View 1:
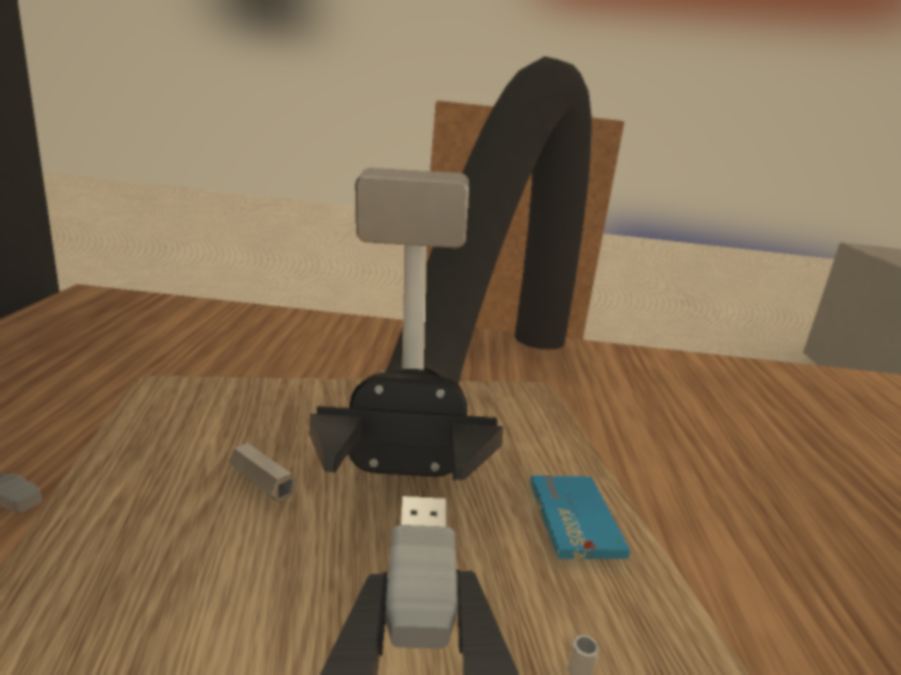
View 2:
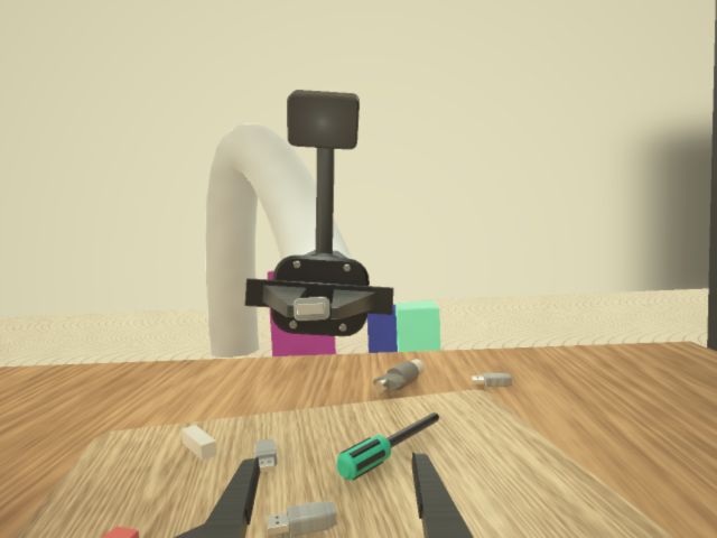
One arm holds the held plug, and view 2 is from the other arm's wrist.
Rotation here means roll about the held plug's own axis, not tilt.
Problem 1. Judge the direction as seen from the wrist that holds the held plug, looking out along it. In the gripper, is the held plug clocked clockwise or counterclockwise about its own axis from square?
Clockwise

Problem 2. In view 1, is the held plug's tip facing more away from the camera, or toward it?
Away
